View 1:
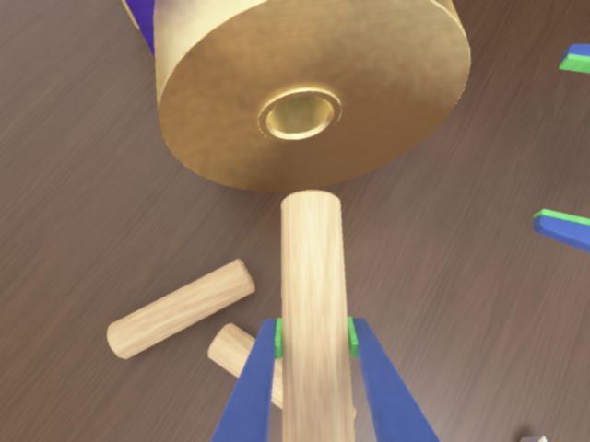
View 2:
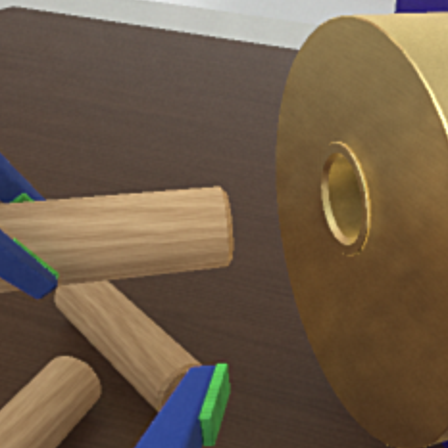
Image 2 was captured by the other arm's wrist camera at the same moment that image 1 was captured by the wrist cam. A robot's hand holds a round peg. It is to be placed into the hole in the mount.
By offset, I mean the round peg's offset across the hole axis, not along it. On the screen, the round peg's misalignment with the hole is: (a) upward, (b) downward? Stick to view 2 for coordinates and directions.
(b) downward

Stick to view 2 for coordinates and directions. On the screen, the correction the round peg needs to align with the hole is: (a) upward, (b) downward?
(a) upward

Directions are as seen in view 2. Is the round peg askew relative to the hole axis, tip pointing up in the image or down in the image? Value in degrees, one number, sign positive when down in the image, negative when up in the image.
3

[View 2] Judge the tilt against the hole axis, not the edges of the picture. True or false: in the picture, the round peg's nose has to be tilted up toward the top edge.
True

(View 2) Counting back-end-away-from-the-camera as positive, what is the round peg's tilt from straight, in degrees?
8 degrees

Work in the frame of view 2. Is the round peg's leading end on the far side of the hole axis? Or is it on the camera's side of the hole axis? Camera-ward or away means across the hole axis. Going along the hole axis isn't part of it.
far side

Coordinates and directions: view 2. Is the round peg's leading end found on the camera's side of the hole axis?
no
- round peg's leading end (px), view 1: [310, 200]
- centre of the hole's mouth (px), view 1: [300, 119]
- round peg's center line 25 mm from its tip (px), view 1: [312, 249]
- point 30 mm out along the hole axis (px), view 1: [310, 170]
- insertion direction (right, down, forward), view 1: [-0.16, -0.93, 0.33]
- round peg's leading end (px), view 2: [227, 226]
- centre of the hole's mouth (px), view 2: [340, 198]
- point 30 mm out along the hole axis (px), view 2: [265, 210]
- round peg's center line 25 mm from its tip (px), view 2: [155, 233]
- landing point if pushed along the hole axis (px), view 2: [337, 208]
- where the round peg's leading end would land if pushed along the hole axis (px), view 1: [296, 126]

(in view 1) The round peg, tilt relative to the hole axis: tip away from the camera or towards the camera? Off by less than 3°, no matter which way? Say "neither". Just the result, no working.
neither
